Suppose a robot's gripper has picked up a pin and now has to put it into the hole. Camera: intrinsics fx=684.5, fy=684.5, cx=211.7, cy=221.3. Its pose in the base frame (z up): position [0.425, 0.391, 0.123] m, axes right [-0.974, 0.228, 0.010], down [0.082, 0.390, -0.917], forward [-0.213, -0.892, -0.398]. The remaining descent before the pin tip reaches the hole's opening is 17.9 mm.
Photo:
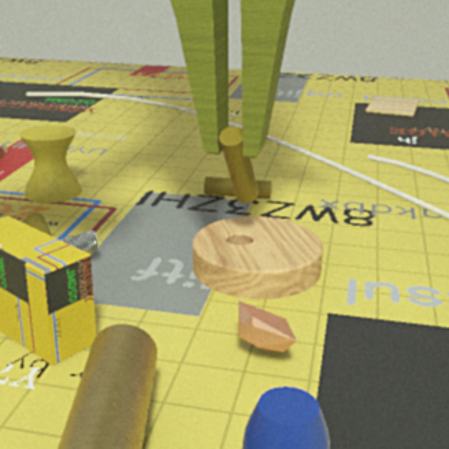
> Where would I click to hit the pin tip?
(247, 193)

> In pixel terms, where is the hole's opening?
(240, 238)

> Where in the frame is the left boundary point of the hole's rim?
(226, 238)

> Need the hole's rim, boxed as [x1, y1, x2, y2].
[226, 233, 253, 244]

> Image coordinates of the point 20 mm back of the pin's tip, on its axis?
(238, 159)

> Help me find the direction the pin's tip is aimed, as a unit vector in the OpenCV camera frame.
[0.20, 0.58, 0.79]

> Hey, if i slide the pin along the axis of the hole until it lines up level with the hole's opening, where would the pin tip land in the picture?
(245, 236)

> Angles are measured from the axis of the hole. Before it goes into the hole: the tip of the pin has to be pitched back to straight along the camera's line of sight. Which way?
Toward the lens

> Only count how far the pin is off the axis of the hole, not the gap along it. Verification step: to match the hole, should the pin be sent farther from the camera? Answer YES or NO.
NO

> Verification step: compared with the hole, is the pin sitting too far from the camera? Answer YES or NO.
YES

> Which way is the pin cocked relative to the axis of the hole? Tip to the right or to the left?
right

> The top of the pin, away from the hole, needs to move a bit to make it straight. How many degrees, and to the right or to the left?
10° to the right

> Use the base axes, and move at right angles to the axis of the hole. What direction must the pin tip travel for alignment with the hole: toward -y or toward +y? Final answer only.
+y

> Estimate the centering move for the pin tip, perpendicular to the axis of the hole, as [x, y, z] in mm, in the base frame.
[2.7, 1.7, 0.0]

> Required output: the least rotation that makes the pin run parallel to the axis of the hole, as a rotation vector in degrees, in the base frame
[26, -19, 0]

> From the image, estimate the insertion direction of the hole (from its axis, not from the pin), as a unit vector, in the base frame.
[0.00, 0.00, -1.00]

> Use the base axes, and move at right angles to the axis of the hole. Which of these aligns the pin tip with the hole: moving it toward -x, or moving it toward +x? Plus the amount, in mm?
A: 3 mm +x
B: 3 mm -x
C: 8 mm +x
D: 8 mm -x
A
